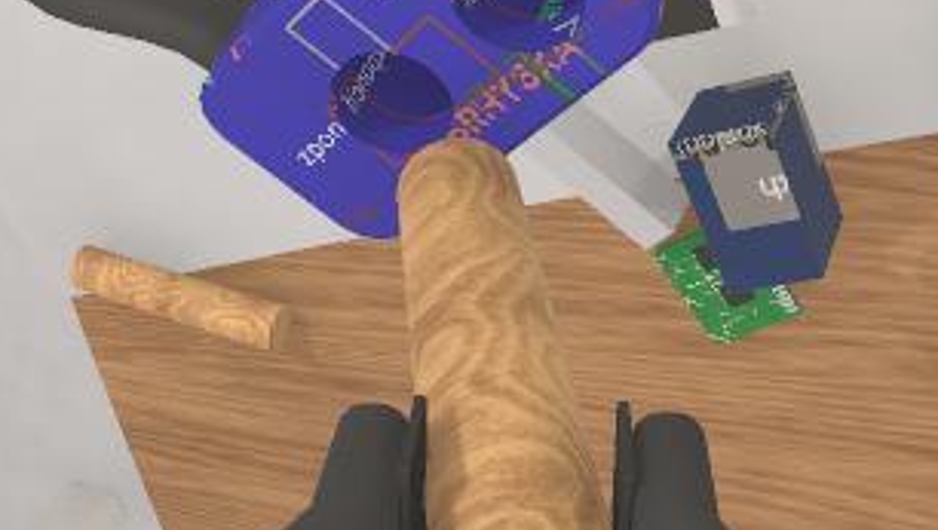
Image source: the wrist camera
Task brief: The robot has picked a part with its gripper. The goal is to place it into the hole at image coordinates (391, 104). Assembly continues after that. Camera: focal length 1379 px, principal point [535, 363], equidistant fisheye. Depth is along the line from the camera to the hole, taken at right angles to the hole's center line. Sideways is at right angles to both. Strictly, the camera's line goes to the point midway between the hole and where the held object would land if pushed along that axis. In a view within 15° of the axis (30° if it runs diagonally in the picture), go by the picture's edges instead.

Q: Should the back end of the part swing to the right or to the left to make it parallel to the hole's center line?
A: Left

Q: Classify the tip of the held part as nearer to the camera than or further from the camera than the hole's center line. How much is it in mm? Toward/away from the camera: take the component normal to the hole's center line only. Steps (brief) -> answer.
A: Leading end at [458, 193], hole at [391, 104]
Gap along the axis ≈ 3.5 mm
Pushed straight in, it lands at [464, 176]
Its miss has a component of 40.5 px further from the camera
Scale that way ≈ 5.46 px/mm
Offset = 40.5 / 5.46 = 7.4 mm
Answer: Further, 7.4 mm

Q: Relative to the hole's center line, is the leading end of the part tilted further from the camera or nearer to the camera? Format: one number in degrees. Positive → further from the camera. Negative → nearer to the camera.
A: 22

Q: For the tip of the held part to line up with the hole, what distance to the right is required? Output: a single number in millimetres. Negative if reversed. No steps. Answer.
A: -12.9

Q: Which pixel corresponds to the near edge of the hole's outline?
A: [409, 57]

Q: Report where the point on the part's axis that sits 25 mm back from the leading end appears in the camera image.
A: [473, 280]

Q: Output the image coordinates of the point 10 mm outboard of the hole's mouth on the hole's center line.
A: [370, 150]

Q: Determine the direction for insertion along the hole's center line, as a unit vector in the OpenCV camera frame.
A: [0.20, -0.73, 0.66]

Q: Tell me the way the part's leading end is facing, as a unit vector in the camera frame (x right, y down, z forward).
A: [-0.12, -0.53, 0.84]

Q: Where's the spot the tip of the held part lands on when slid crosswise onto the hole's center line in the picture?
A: [384, 120]

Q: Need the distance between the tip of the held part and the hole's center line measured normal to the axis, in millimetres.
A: 14.9 mm
